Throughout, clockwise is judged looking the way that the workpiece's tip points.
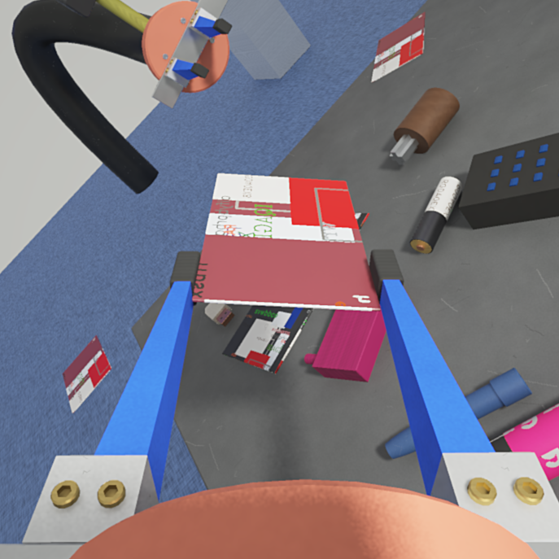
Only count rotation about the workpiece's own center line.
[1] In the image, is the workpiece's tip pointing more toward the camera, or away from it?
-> Away

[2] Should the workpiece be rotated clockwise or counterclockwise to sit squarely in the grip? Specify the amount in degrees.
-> 4.4° counterclockwise
